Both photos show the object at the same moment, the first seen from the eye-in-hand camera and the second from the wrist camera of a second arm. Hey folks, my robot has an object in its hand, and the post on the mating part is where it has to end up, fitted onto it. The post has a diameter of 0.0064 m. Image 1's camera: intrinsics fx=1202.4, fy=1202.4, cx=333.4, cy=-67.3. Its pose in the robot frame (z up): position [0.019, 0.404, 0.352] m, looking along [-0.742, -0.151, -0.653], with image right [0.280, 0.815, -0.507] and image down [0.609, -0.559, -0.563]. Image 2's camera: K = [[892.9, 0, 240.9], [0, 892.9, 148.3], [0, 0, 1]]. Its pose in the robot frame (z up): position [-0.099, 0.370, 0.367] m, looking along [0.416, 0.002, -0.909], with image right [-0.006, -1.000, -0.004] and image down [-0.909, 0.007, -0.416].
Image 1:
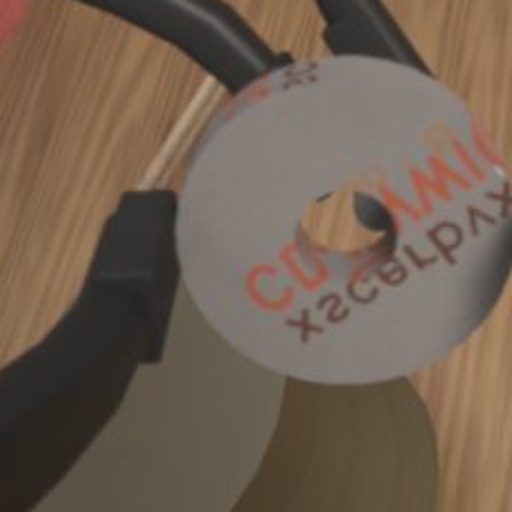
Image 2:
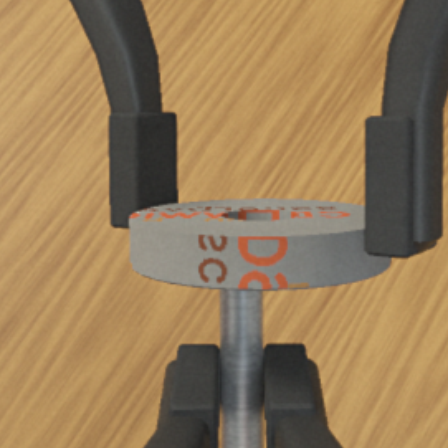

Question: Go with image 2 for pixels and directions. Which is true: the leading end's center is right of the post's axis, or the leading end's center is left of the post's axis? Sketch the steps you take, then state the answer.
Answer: Leading end at [260, 261], post at [241, 271]
Gap along the axis ≈ 2.1 mm
Pushed straight on, it lands at [260, 276]
Its miss has a component of 19.1 px right
Scale that way ≈ 7.06 px/mm
Offset = 19.1 / 7.06 = 2.7 mm
Answer: Right
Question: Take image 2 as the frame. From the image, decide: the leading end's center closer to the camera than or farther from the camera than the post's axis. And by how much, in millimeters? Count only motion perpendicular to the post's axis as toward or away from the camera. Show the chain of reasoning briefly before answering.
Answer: Image 2: leading end at [260, 261], post at [241, 271]
Image 1: leading end at [345, 206], post at [381, 206]
Let g be the gap along the axis, d the offset away from image 2's camera, and s the offset to the right in image 2
s ≈ 2.7 mm
In image 2 it looks 1.4 mm out along the axis: 0.98 g + 0.2 d = 1.4
In image 1 it looks -0.3 mm out along the axis: 0.47 g + 0.76 d + 0.44 s = -0.3
Solving: g = 2.1 mm, d = -3.3 mm
Answer: Closer, 3.3 mm
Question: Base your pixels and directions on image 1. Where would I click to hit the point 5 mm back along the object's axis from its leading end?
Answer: [346, 229]
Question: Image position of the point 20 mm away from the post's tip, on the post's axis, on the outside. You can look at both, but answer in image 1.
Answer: [390, 306]
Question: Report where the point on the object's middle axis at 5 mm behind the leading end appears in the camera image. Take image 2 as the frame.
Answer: [260, 226]
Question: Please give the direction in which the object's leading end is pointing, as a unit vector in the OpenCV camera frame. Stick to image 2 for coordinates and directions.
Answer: [0.01, 1.00, 0.07]
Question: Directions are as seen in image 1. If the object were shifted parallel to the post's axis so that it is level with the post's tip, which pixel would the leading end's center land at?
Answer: [345, 198]
